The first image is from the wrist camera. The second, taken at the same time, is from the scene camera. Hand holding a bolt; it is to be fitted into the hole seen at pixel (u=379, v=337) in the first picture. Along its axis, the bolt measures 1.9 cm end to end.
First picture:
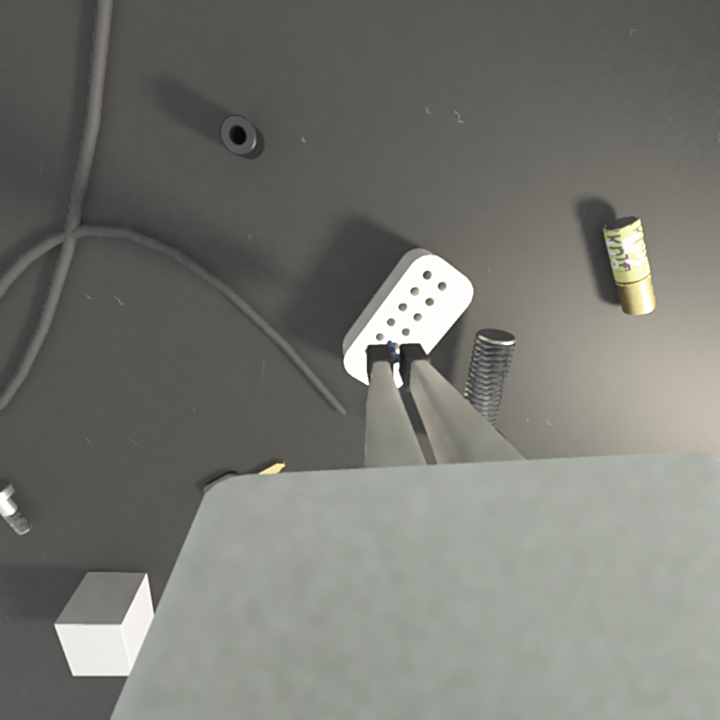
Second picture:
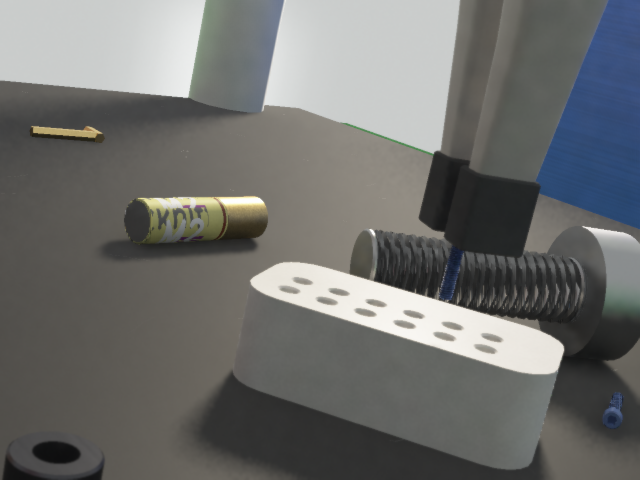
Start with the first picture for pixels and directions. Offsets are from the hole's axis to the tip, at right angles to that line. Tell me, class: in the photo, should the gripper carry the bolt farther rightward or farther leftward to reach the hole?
It should carry it farther leftward.
